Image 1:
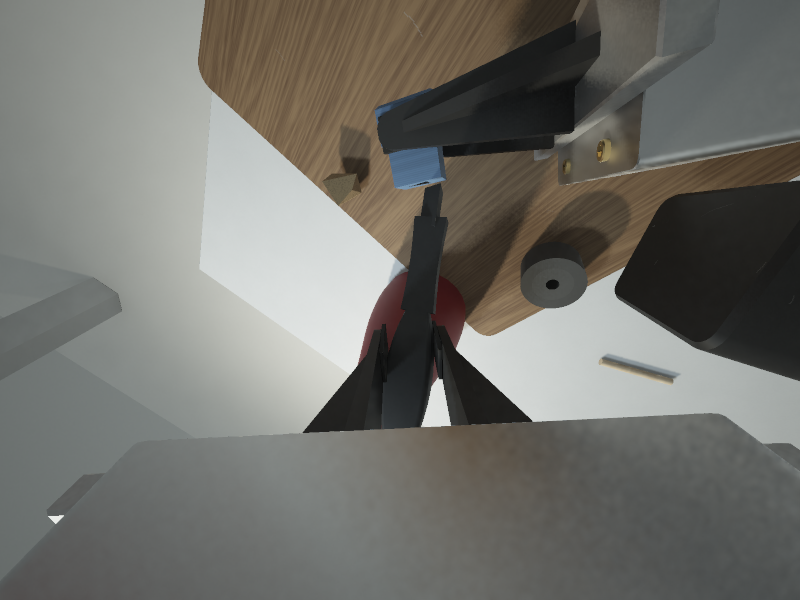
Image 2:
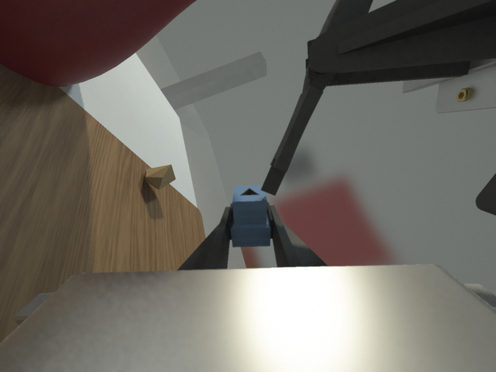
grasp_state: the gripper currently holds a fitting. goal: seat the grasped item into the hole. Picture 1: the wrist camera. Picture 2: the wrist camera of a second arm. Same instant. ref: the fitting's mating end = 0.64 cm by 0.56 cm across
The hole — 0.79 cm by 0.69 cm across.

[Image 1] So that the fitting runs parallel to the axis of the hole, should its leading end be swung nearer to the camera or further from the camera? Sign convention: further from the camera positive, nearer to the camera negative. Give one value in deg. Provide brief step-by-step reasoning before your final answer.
If it were straight, the fitting would be seen about 86° from end-on
It's seen about 64° from end-on
Its rear end leans 86 - 64 = 22° nearer to the camera, so its leading end points further from the camera
=> -22
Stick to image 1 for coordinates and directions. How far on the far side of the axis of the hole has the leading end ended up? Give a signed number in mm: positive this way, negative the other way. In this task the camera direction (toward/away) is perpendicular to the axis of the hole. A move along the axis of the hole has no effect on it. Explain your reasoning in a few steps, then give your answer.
Image 1: leading end at (436, 187), hole at (421, 183)
Image 2: leading end at (267, 192), hole at (249, 192)
Let g be the gap along the axis, d the offset away from image 1's camera, and s the offset to the right in image 1
s ≈ 4.6 mm
In image 1 it looks 2.1 mm out along the axis: 1.0 g + 0.09 d = 2.1
In image 2 it looks 7.3 mm across the axis (right is positive): -0.99 d - 0.16 s = 7.3
Solving: g = 2.8 mm, d = -8.1 mm
=> -8.1
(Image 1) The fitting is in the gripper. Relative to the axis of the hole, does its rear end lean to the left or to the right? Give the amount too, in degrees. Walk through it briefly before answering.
Leading end at (436, 187)
50 mm back along its center line: (413, 343)
If it were straight, that would be at (456, 331)
The difference has a component of 41.5 px to the left
At about 2.97 px/mm, that's 41.5 / 2.97 = 14.0 mm
Its rear end leans asin(14.0 / 50) = 16° that way, so its leading end points to the right
=> Left, 16 degrees
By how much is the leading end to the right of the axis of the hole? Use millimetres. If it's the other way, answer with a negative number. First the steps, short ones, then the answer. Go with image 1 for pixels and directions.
Leading end at (436, 187), hole at (421, 183)
Gap along the axis ≈ 2.9 mm
Pushed straight in, it lands at (434, 178)
Its miss has a component of 14.0 px to the right
Scale that way ≈ 3.07 px/mm
Offset = 14.0 / 3.07 = 4.6 mm
=> +4.6
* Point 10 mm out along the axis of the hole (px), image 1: (426, 213)
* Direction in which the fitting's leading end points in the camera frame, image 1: [0.15, -0.99, 0.06]
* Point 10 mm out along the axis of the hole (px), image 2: (248, 171)
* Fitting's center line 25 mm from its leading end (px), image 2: (293, 132)
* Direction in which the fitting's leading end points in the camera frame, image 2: [-0.38, 0.91, 0.19]
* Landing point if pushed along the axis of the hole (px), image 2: (267, 198)
